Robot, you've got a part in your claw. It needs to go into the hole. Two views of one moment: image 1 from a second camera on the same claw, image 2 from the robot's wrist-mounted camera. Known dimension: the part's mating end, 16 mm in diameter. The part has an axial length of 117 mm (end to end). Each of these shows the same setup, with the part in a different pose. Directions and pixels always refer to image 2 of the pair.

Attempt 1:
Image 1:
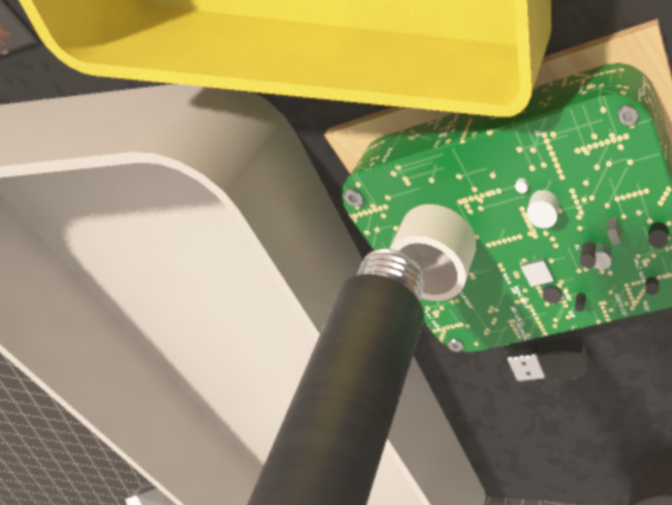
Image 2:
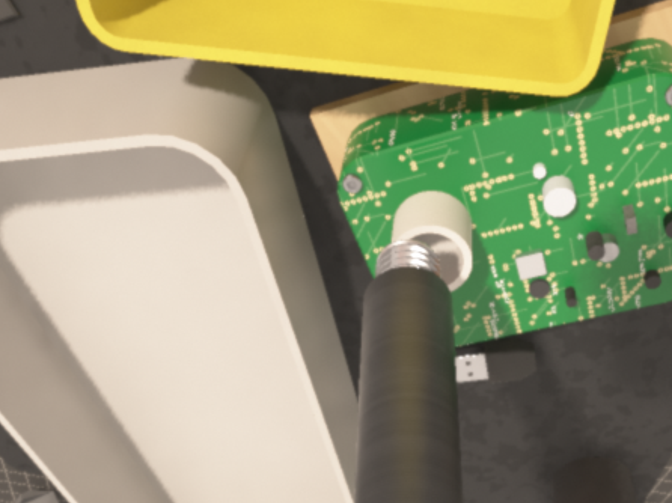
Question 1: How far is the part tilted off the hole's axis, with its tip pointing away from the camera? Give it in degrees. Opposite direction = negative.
0
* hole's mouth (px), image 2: [430, 262]
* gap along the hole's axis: 8.6 mm

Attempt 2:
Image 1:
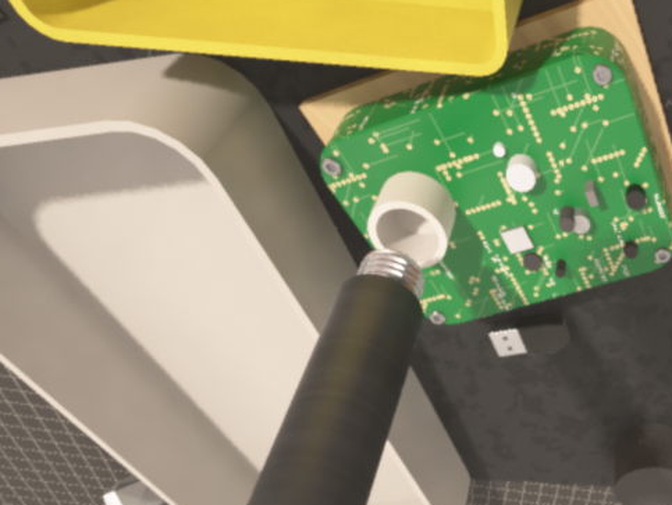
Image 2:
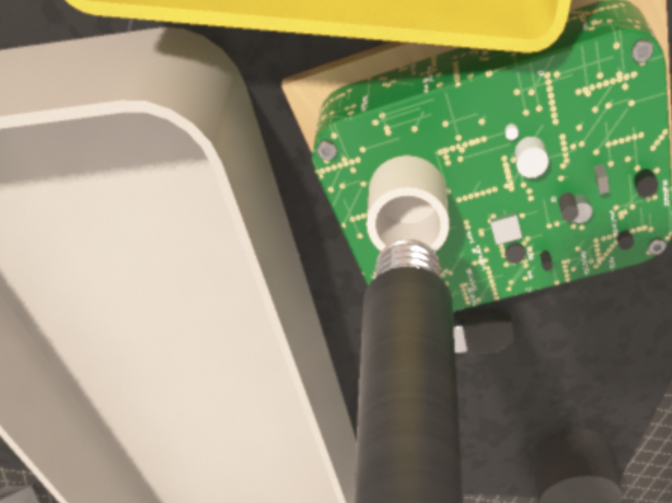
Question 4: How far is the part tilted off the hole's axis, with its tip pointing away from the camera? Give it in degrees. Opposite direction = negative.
0
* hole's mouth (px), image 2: [408, 225]
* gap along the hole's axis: 17.3 mm

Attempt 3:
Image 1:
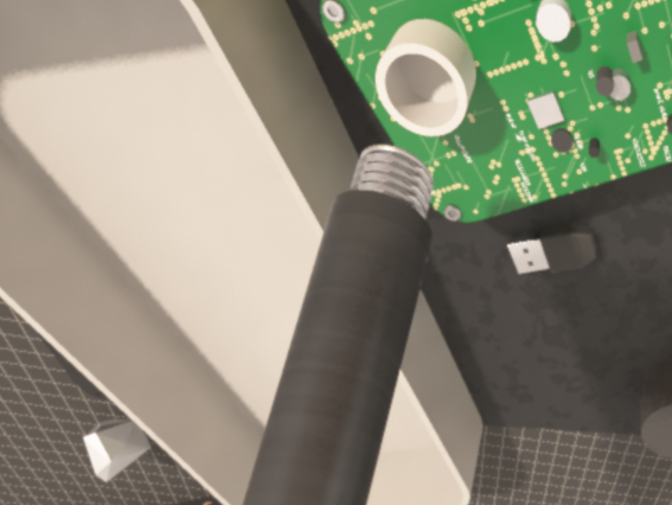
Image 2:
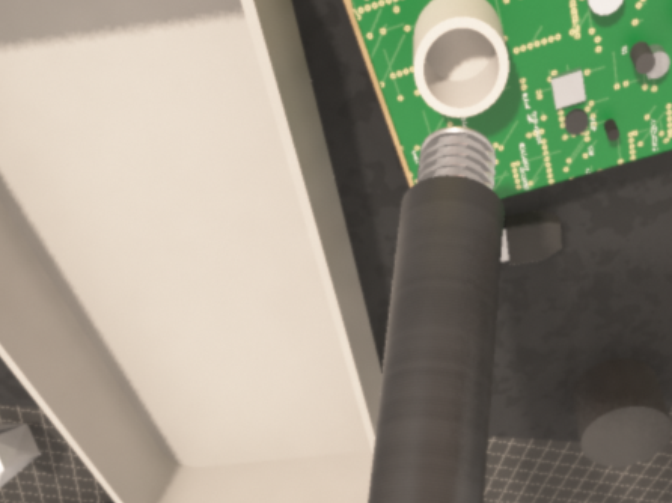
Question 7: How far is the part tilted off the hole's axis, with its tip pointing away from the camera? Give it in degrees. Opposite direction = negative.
-18
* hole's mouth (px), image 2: [461, 69]
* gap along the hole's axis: 26.5 mm

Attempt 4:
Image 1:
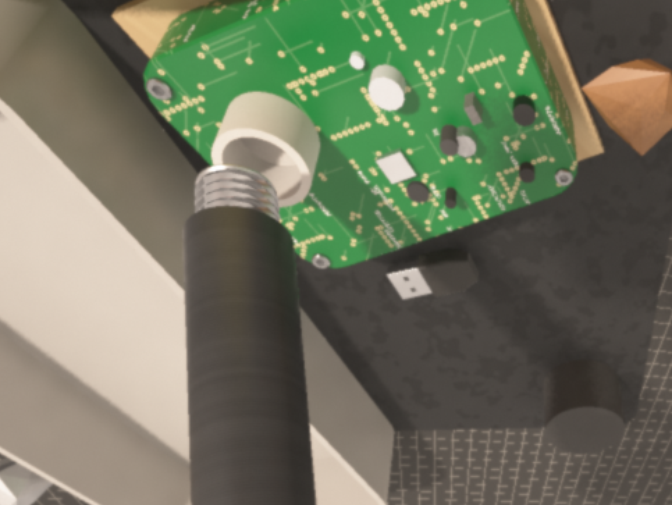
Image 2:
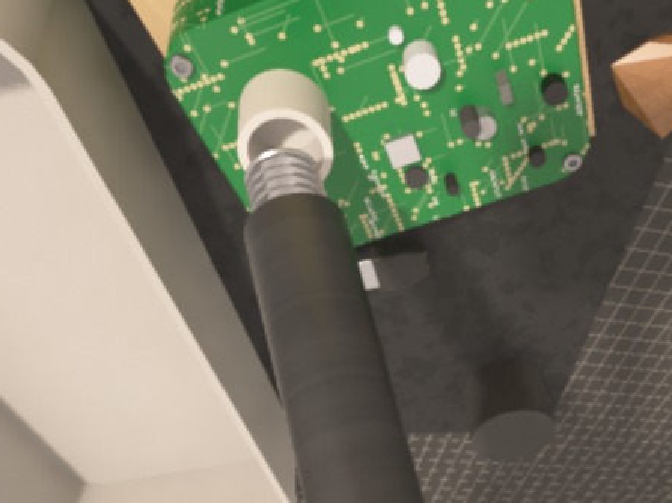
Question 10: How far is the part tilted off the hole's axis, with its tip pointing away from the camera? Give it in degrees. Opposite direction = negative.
-9
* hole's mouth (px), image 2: [285, 153]
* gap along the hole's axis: 15.6 mm

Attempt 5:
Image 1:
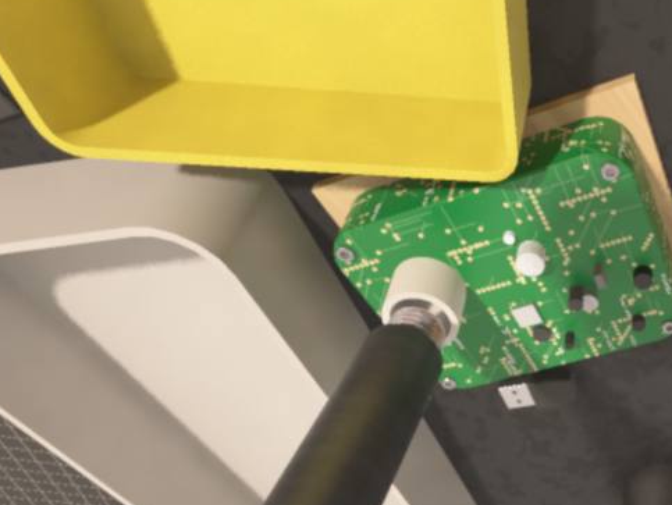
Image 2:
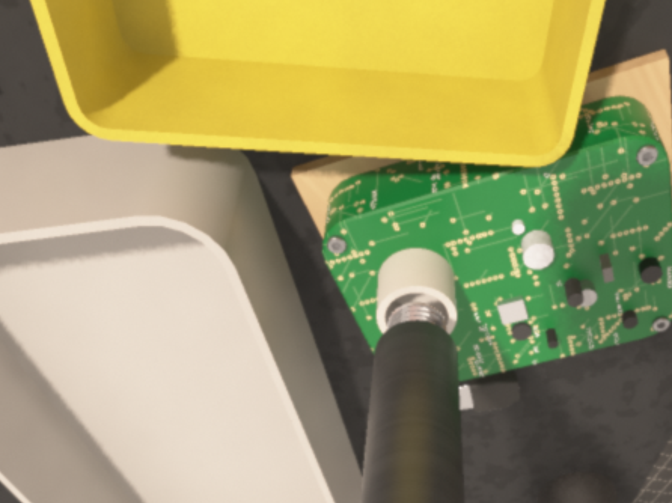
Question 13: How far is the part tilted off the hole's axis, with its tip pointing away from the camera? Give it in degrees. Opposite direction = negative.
13
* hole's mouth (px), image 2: [416, 318]
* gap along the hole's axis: 3.8 mm
